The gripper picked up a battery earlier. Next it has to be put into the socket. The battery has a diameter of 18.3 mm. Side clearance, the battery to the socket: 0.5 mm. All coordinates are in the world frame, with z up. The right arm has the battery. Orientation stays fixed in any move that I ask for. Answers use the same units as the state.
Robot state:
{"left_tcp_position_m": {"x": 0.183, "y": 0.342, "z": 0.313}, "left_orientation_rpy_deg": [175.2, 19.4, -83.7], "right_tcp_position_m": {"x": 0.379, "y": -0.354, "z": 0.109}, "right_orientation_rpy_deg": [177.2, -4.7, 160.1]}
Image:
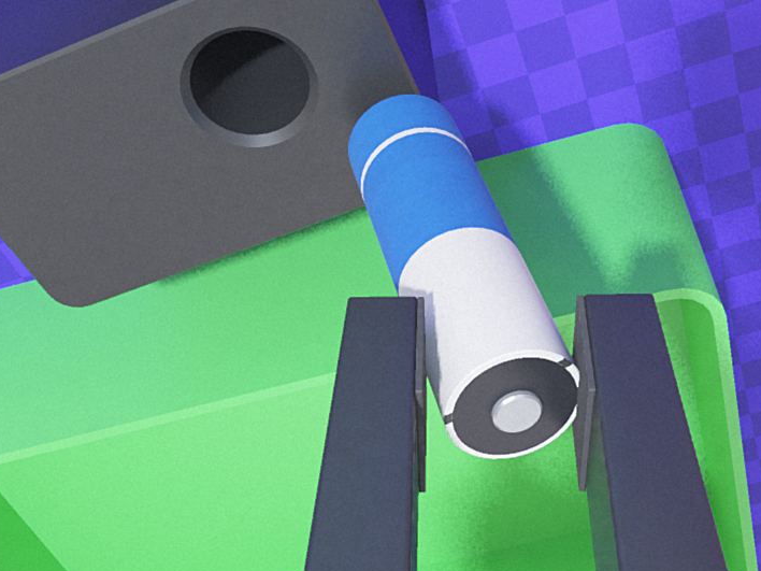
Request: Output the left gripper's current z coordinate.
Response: 0.313 m
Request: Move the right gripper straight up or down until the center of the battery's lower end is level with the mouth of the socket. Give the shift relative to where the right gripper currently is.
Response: {"x": 0.000, "y": 0.000, "z": -0.005}
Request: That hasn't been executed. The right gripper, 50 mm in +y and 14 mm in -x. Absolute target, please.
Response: {"x": 0.365, "y": -0.304, "z": 0.109}
